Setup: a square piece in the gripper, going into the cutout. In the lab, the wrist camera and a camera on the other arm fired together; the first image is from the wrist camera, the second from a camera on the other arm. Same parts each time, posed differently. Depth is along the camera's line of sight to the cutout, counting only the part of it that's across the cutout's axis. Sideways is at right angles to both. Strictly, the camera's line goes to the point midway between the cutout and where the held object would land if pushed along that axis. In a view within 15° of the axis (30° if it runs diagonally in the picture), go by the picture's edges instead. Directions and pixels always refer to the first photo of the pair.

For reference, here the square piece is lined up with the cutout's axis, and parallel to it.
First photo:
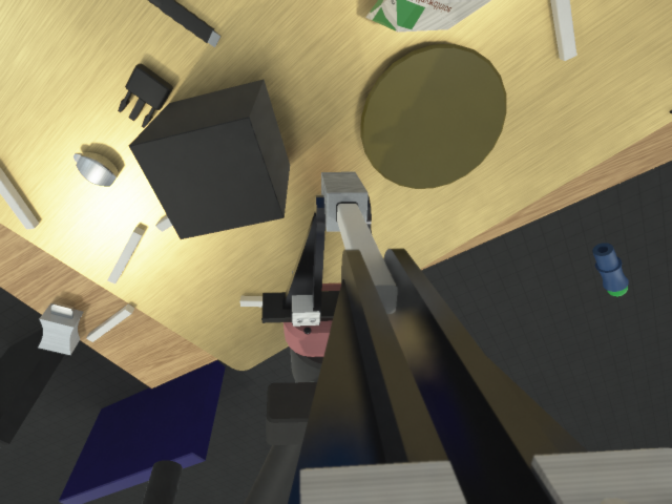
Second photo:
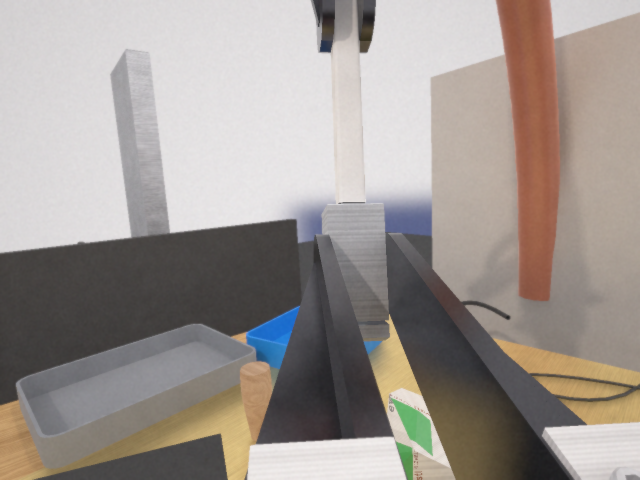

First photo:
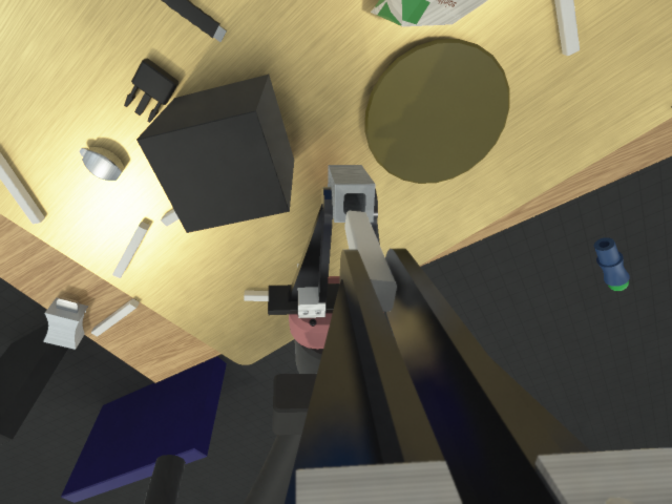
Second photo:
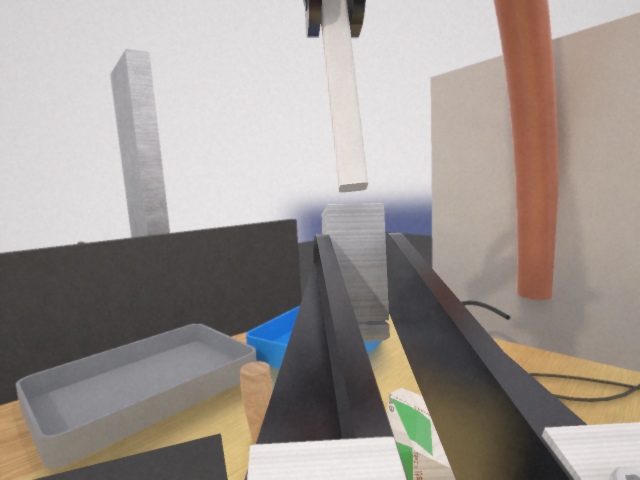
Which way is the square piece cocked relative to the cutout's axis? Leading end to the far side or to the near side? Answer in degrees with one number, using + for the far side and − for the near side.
5
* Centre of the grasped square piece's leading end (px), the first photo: (355, 221)
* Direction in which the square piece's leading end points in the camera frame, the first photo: [-0.02, -0.35, 0.94]

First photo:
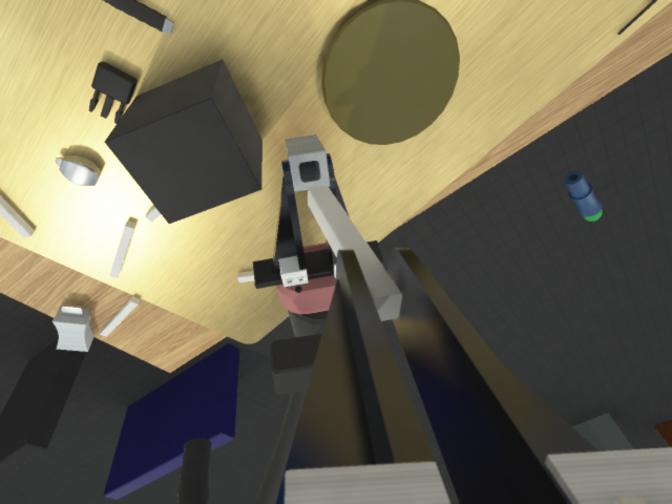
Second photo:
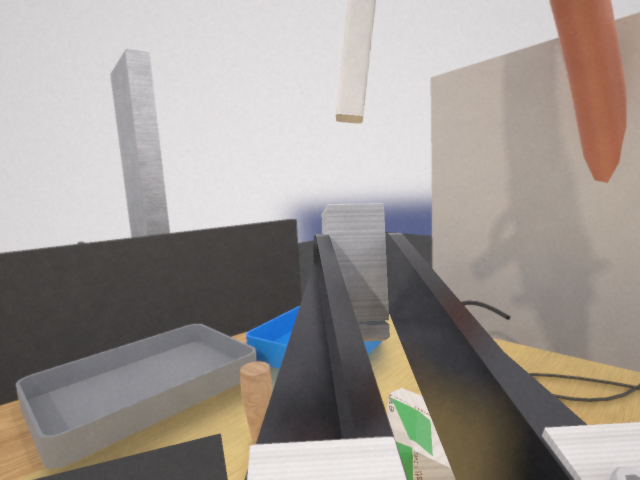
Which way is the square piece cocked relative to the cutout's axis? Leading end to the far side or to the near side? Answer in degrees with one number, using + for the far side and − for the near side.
-9
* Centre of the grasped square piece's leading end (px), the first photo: (318, 196)
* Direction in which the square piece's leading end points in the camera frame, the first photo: [-0.27, -0.53, 0.80]

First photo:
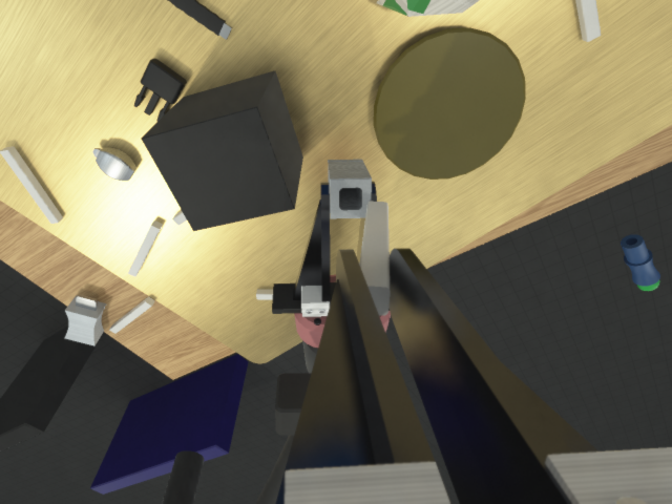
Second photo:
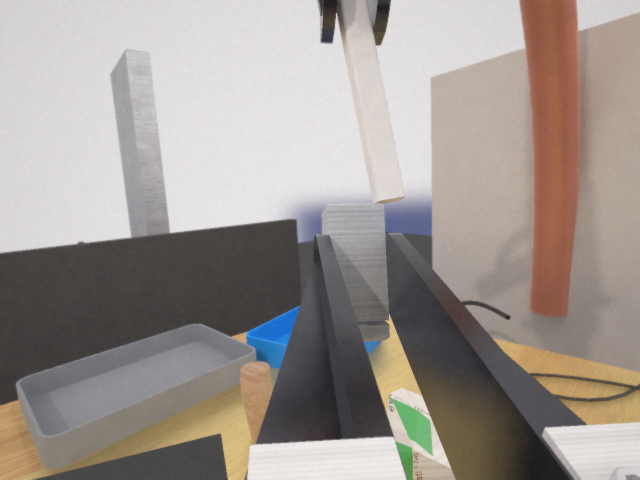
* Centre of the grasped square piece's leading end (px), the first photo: (377, 211)
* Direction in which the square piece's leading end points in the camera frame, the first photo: [0.13, -0.42, 0.90]

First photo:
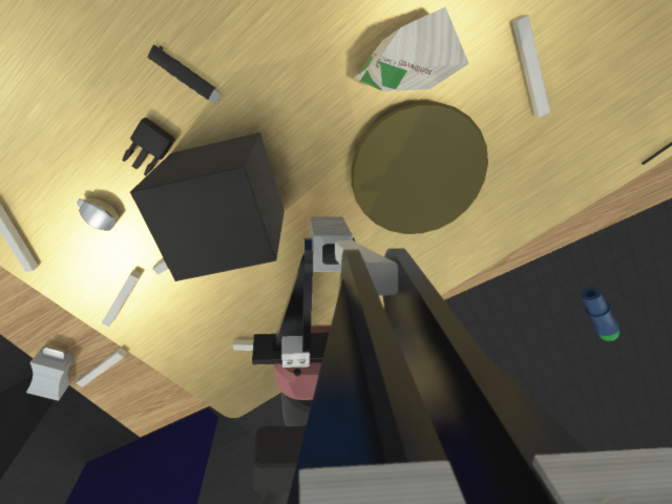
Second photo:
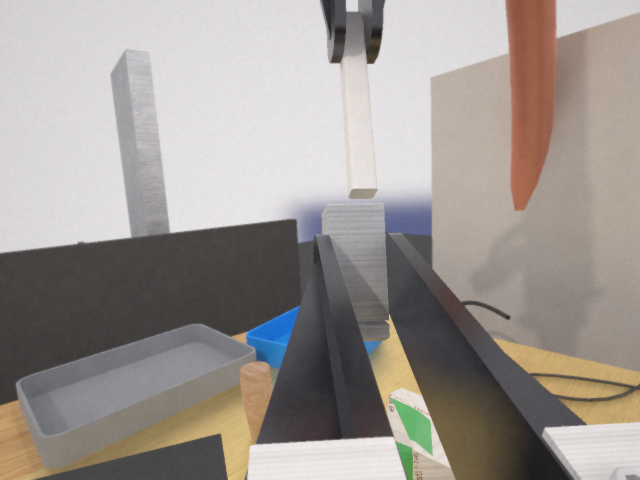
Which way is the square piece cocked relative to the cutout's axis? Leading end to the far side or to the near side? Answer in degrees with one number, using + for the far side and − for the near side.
10
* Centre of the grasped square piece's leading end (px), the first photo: (345, 250)
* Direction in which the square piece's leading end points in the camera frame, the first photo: [-0.09, -0.11, 0.99]

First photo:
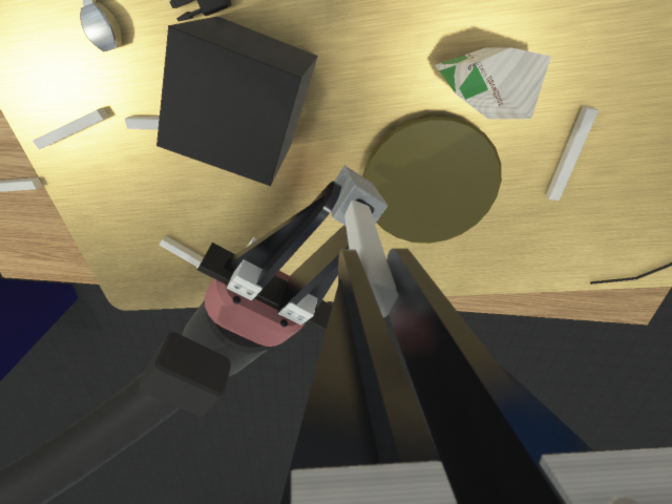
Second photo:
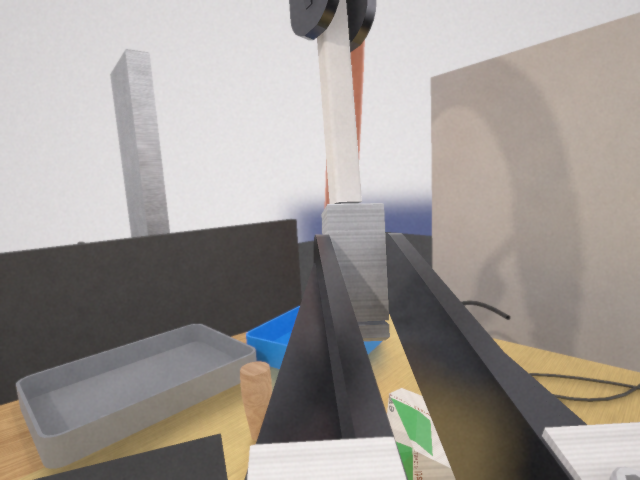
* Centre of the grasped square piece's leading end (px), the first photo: (357, 212)
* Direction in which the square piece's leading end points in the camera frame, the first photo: [-0.01, -0.42, 0.91]
